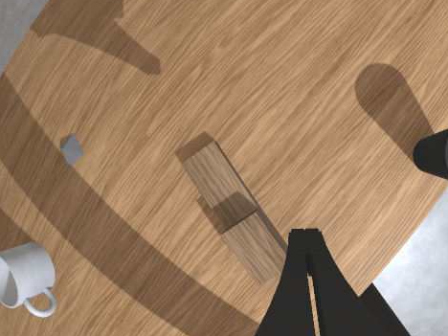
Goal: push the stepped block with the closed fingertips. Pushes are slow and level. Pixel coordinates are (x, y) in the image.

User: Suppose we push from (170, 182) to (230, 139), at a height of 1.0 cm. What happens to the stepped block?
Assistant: It slides, and turns clockwise by about 35° (seen from above).
